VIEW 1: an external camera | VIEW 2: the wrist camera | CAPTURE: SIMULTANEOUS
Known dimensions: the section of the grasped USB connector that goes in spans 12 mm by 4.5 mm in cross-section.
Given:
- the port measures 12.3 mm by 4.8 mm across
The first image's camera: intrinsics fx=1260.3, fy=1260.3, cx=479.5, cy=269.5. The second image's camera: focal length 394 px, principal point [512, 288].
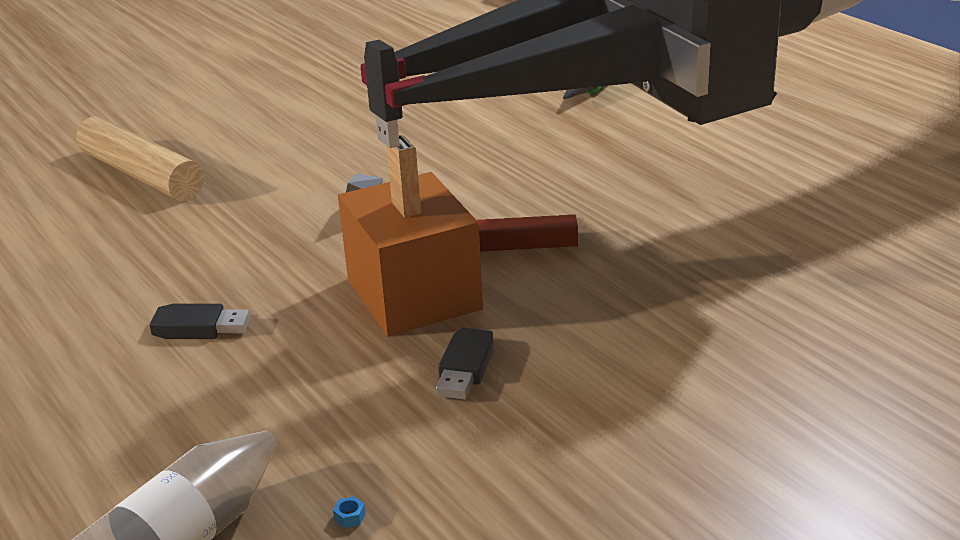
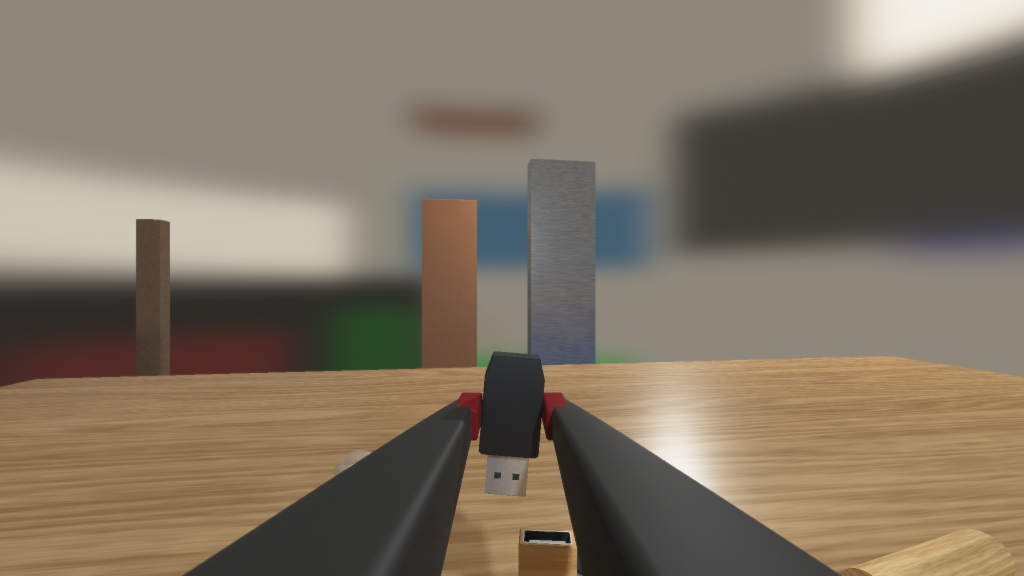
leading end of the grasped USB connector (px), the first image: [388, 142]
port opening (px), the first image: [400, 142]
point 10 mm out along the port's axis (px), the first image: [398, 120]
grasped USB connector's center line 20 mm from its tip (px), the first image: [384, 95]
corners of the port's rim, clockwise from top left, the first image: [389, 137], [400, 135], [411, 146], [400, 149]
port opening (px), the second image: [547, 537]
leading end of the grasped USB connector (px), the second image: [505, 491]
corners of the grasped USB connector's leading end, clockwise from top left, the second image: [485, 485], [525, 488], [525, 497], [484, 493]
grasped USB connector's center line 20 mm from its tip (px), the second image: [510, 424]
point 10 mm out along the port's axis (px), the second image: [547, 499]
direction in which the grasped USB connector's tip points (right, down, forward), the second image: [-0.08, 1.00, 0.03]
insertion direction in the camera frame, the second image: [0.00, 1.00, 0.00]
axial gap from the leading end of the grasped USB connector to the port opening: 7.2 mm
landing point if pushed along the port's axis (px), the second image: [505, 515]
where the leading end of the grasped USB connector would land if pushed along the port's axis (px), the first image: [390, 158]

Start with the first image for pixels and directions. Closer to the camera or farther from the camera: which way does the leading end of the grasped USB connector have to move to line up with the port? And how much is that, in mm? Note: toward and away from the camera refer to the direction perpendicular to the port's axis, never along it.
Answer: 14.3 mm farther

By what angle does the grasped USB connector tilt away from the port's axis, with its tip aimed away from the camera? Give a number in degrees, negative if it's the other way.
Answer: -5

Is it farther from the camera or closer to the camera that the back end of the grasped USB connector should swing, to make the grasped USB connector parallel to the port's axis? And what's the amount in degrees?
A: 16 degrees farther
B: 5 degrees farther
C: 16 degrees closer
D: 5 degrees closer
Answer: D

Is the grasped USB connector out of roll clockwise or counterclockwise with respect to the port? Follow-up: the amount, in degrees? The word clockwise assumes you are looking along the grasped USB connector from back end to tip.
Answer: 4 degrees counterclockwise

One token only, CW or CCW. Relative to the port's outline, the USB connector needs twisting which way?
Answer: CW

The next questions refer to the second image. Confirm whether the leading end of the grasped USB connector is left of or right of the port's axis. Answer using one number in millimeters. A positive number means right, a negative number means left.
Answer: -11.8

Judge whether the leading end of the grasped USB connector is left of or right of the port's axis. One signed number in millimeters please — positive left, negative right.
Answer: +11.8
